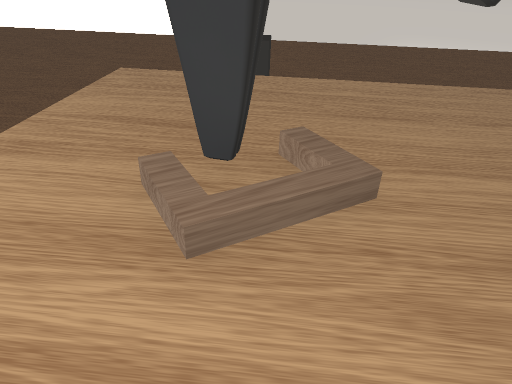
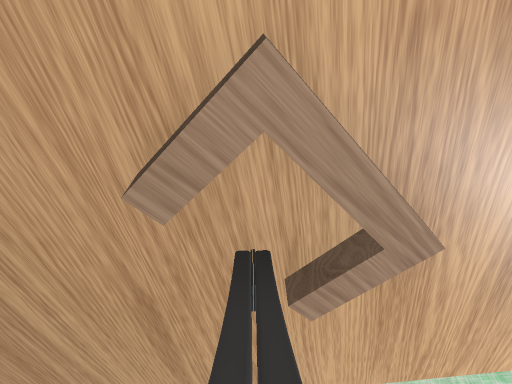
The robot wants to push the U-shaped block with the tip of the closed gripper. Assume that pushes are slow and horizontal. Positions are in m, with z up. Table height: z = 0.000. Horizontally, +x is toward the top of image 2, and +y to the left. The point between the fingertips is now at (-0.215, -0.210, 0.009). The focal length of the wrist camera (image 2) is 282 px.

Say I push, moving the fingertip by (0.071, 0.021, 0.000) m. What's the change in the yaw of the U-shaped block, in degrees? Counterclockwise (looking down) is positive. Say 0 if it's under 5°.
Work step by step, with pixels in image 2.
The push goes from (252, 262) to (173, 79).
In image 2, it goes mostly up.
The center of mass is at (310, 199).
The push's line passes left of the center of mass.
Pushing up, left of the center of mass, turns it clockwise.
Answer: -24
